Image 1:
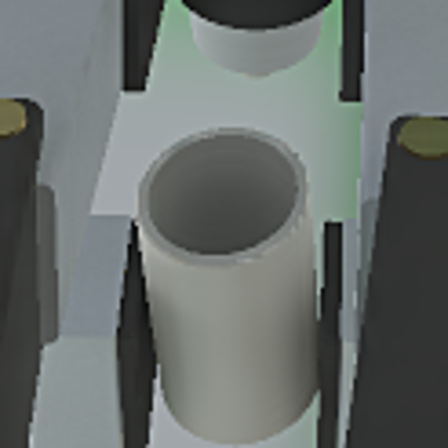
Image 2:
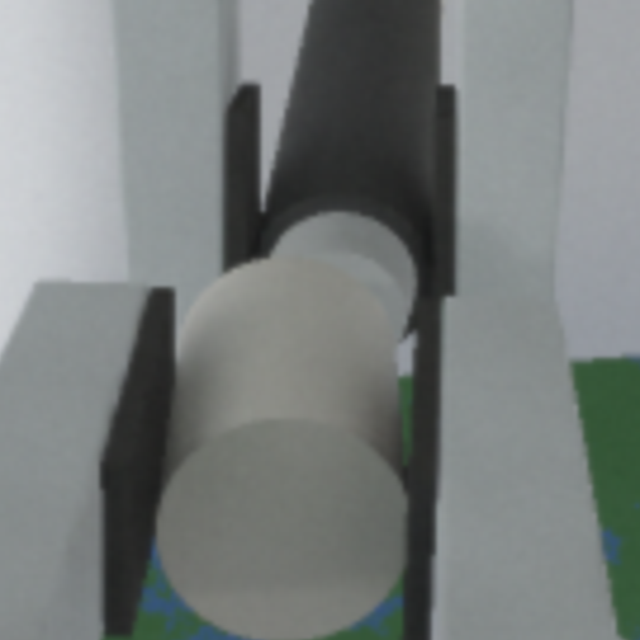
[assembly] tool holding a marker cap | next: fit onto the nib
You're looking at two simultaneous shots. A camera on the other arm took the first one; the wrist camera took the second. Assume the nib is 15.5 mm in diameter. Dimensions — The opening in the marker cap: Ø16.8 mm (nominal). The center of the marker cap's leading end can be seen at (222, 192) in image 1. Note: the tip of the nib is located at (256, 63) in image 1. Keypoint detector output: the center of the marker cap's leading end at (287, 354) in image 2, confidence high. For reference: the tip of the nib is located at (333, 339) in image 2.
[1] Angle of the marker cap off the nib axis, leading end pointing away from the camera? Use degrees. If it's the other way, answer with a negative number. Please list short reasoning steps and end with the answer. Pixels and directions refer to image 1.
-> Leading end at (222, 192)
30 mm back along its center line: (241, 368)
If it were straight, that would be at (224, 368)
The difference has a component of 1.2 px toward the camera
At about 7.47 px/mm, that's 1.2 / 7.47 = 0.2 mm
Its tail end leans asin(0.2 / 30) = 0° that way
So: 0
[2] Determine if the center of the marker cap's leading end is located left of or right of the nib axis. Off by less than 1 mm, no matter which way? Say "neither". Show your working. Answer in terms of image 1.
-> Leading end at (222, 192), nib at (256, 63)
Gap along the axis ≈ 14.3 mm
Pushed straight on, it lands at (222, 98)
Its miss has a component of 34.8 px left
Scale that way ≈ 9.23 px/mm
Offset = 34.8 / 9.23 = 3.8 mm
So: left
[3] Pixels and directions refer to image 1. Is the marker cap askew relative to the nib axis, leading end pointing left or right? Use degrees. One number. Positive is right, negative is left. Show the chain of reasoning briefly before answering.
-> Leading end at (222, 192)
30 mm back along its center line: (241, 368)
If it were straight, that would be at (224, 368)
The difference has a component of 17.7 px right
At about 8.38 px/mm, that's 17.7 / 8.38 = 2.1 mm
Its tail end leans asin(2.1 / 30) = 4° that way, so its leading end points left
So: -4
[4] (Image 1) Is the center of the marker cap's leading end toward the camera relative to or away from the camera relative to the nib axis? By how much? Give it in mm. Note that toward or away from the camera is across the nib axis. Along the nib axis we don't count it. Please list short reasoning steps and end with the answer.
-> Image 1: leading end at (222, 192), nib at (256, 63)
Image 2: leading end at (287, 354), nib at (333, 339)
Let g be the gap along the axis, d the offset away from image 1's camera, and s the offset to the right in image 1
s ≈ -3.8 mm
In image 1 it looks 13.8 mm out along the axis: 0.71 g - 0.7 d - 0.01 s = 13.8
In image 2 it looks 1.9 mm out along the axis: 0.44 g + 0.9 d - 0.03 s = 1.9
Solving: g = 14.4 mm, d = -5.1 mm
So: toward, 5.1 mm
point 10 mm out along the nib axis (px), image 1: (256, 128)
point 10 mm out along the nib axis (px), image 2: (327, 387)
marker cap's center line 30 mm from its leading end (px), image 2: (284, 531)
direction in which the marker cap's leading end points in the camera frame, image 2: [-0.05, -0.29, 0.96]
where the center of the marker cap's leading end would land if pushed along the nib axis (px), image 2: (298, 287)
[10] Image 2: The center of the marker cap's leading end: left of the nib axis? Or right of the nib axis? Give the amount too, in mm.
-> left, 4.0 mm
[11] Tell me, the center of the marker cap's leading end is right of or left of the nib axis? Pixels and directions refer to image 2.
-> left
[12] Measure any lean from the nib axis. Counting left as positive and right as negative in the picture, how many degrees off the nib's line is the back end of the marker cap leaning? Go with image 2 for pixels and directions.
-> -4°
